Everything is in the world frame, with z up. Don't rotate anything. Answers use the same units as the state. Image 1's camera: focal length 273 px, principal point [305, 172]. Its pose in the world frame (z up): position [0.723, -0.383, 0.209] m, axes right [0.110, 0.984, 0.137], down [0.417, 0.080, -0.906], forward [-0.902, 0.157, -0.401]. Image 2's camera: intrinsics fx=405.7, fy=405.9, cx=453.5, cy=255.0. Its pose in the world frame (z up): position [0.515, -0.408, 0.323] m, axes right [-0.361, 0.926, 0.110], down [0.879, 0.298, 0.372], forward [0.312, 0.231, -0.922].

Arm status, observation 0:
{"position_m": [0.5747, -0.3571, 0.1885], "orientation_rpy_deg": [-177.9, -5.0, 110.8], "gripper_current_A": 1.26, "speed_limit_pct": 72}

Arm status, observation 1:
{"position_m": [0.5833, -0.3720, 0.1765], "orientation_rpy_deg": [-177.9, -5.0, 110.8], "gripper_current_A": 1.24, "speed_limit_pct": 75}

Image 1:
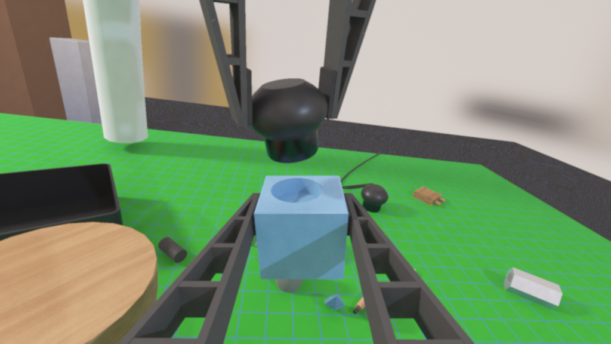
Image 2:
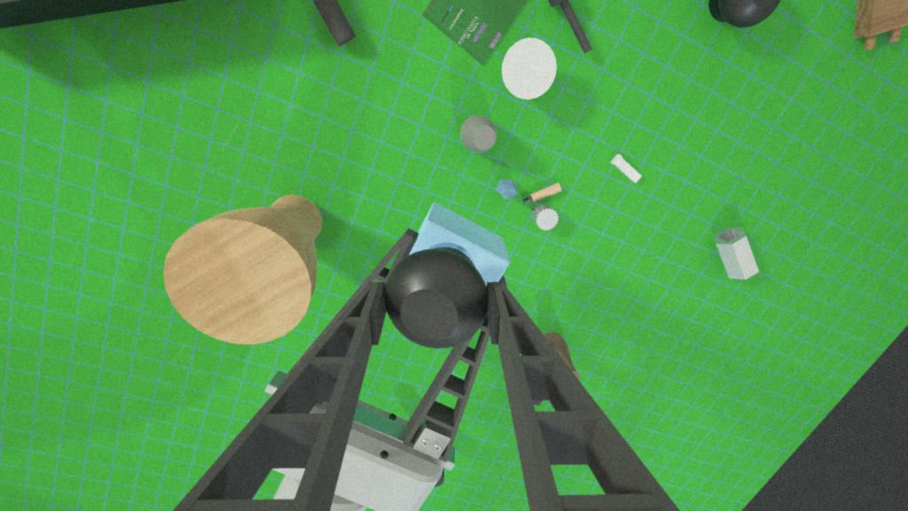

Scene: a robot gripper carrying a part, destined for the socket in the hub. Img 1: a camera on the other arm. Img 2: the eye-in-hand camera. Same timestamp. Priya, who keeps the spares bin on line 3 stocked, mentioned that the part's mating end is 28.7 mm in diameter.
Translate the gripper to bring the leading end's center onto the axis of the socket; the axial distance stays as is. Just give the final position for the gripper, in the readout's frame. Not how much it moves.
[0.5888, -0.3708, 0.1767]

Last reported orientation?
[-177.9, -5.0, 110.8]

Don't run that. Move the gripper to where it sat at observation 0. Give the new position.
[0.5747, -0.3571, 0.1885]

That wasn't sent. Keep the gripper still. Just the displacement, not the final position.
[0.0000, 0.0000, 0.0000]
